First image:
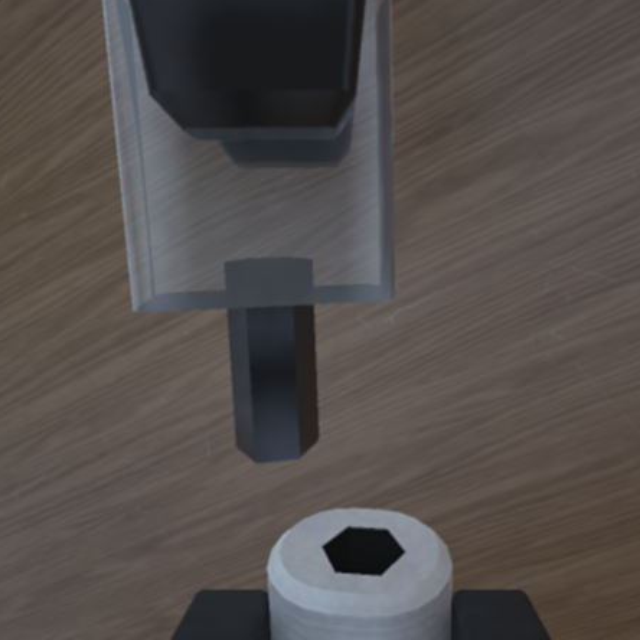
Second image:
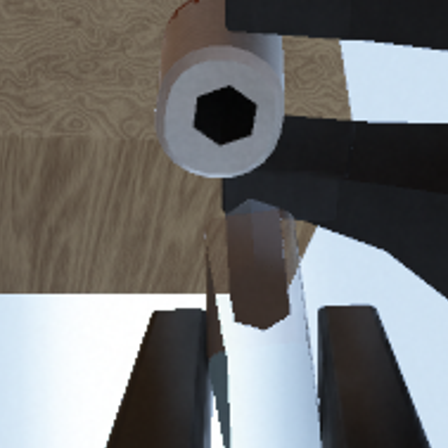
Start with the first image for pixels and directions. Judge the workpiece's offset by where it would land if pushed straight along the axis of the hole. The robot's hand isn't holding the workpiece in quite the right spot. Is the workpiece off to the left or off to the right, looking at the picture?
It's off to the left.
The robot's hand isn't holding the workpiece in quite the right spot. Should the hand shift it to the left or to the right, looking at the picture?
It should shift it to the right.
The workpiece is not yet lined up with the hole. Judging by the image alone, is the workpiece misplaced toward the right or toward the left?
Toward the left
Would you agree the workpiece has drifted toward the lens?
Yes
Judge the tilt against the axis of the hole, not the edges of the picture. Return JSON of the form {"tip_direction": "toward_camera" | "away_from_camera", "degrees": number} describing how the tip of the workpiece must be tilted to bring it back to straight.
{"tip_direction": "toward_camera", "degrees": 2}
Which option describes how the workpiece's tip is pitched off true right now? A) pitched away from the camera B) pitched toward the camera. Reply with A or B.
A
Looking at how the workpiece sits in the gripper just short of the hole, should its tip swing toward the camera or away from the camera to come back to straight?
Its tip should swing 2° toward the camera.
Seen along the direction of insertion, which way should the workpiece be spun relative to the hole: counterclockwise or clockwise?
It should be spun clockwise.
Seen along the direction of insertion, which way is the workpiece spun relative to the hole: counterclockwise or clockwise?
It's spun counterclockwise.
